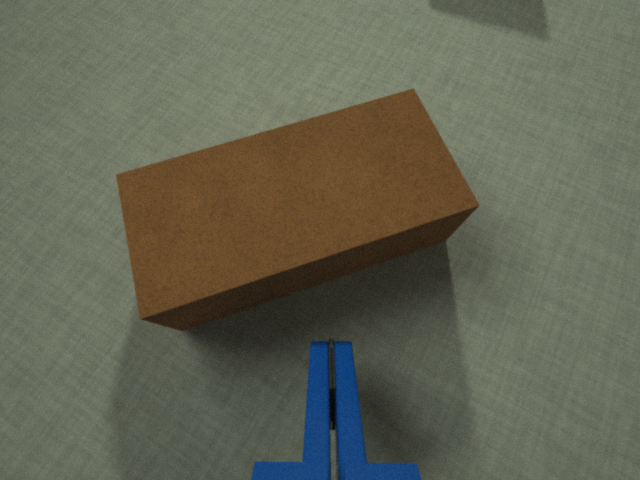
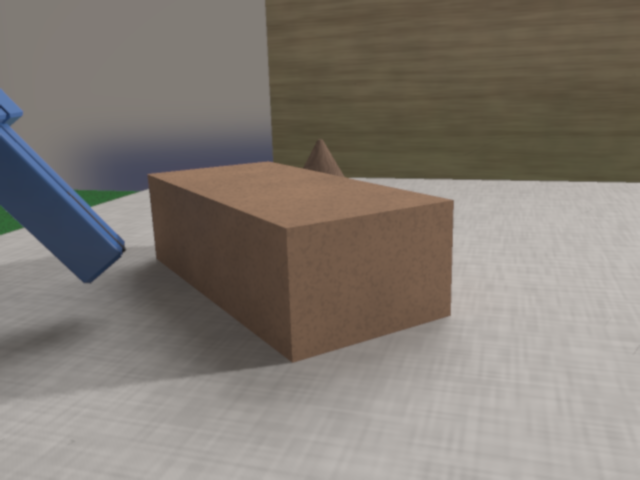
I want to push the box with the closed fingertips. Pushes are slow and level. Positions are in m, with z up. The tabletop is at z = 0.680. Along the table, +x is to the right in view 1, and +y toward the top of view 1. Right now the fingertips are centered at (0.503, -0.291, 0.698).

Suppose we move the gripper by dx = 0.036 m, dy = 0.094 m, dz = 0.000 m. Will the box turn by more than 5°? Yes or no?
Yes

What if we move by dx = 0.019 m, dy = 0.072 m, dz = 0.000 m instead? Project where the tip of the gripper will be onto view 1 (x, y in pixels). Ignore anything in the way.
(368, 200)

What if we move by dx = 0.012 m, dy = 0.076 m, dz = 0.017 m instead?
(357, 175)

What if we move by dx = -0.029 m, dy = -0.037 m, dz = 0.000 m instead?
(255, 461)

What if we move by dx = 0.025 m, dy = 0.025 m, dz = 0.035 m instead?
(405, 276)

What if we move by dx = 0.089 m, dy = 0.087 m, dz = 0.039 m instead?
(556, 121)
